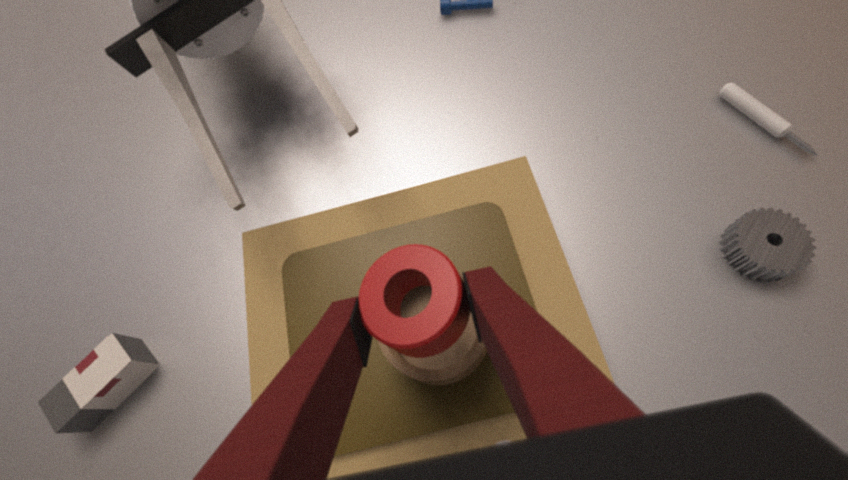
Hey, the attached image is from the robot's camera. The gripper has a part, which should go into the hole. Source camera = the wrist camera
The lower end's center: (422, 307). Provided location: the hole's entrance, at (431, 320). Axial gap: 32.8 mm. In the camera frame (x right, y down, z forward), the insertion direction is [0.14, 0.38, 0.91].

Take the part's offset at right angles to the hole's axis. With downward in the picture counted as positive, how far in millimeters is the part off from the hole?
+1.5 mm
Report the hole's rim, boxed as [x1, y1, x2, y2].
[386, 276, 478, 368]
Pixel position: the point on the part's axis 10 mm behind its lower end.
(414, 299)
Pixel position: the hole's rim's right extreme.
(478, 319)
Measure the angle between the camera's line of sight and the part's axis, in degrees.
23°
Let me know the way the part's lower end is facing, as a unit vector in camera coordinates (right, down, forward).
[0.28, 0.42, 0.86]
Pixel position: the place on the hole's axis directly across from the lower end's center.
(421, 303)
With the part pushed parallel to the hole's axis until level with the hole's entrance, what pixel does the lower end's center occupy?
(432, 324)
